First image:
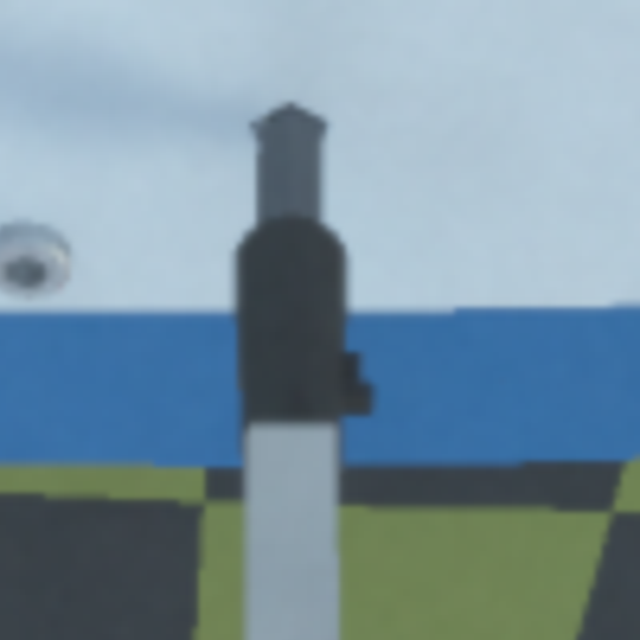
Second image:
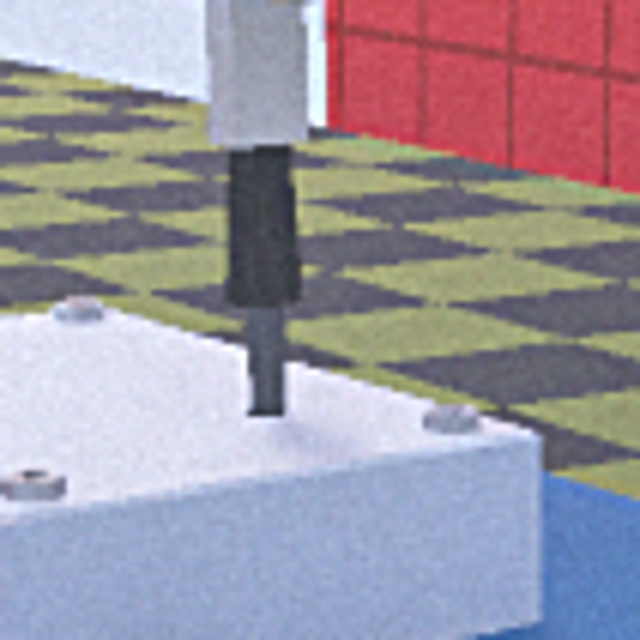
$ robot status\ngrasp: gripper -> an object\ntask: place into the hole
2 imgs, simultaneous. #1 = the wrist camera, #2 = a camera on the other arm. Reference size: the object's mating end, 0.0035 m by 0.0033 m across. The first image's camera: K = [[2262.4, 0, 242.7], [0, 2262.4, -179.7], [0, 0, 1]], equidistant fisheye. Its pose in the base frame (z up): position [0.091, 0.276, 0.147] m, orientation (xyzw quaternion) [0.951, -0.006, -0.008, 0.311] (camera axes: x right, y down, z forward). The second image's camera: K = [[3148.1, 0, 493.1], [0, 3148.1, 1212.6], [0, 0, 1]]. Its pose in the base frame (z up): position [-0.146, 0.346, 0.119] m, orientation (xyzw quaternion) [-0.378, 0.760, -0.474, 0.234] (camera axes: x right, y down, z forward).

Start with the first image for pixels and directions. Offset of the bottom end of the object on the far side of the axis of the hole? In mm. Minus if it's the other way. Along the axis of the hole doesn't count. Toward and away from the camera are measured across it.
0.0
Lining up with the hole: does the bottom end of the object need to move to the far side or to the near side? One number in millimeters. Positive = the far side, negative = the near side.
0.0
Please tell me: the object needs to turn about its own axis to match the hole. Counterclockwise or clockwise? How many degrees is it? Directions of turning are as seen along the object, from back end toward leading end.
Unclear from this view: probably between 7 degrees clockwise and 25 degrees counterclockwise. A closer look or another angle would help.
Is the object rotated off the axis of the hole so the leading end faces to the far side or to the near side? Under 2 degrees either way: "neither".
neither
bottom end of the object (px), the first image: x=290, y=135
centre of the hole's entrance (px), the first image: x=290, y=133
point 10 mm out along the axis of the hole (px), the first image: x=291, y=271
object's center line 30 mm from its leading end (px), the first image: x=292, y=603
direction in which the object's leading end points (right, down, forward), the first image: [0.01, -0.59, 0.81]
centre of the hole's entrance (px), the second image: x=267, y=412
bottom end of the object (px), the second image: x=267, y=410
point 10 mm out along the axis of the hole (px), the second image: x=264, y=296
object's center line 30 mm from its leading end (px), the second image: x=256, y=52
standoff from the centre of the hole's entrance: 0.1 mm
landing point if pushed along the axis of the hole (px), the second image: x=267, y=412
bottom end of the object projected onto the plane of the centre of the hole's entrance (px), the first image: x=290, y=133
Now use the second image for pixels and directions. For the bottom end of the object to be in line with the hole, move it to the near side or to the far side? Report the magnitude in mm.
0.0 mm
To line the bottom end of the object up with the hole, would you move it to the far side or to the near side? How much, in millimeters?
0.0 mm
